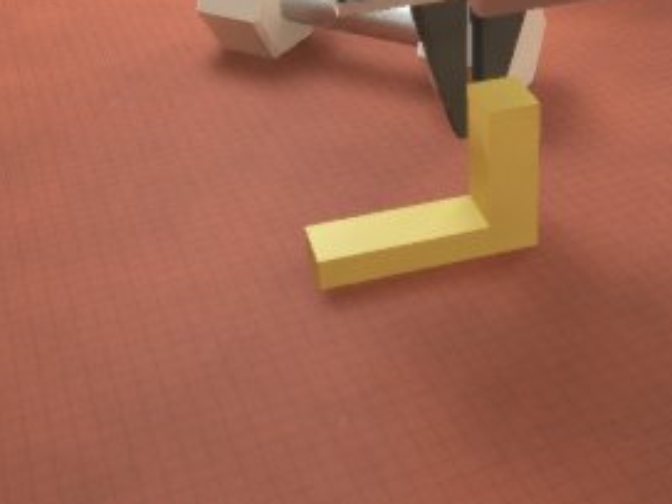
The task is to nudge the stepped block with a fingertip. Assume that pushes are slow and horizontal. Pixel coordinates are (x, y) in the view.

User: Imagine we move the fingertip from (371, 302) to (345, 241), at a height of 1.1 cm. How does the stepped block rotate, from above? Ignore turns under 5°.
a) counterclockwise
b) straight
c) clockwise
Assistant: c
